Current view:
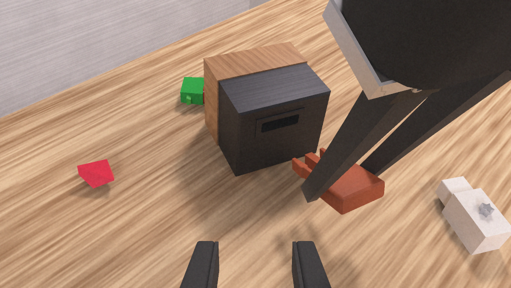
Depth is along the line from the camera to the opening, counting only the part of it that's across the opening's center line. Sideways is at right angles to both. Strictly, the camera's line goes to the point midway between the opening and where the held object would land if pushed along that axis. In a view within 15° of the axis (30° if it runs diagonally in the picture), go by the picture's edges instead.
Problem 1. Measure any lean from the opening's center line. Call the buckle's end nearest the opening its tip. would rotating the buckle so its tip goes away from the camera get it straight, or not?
no

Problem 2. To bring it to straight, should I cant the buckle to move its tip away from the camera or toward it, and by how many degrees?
Tip toward the camera, 14°

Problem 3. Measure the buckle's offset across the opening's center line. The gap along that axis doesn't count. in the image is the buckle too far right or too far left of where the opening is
too far right

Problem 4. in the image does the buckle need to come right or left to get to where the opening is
left

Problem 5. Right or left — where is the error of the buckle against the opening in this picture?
Right

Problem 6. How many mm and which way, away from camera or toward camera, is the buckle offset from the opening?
10.7 mm away from the camera.

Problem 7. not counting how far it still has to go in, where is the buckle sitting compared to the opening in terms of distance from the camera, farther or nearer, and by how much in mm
farther, 10.7 mm

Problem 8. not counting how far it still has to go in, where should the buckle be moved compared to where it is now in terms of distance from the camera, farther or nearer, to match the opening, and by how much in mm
nearer, 10.7 mm

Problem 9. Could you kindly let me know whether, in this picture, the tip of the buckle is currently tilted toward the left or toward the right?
The tip is tilted toward the left.

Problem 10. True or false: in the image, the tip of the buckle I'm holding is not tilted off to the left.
False

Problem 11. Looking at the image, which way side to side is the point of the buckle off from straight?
Left
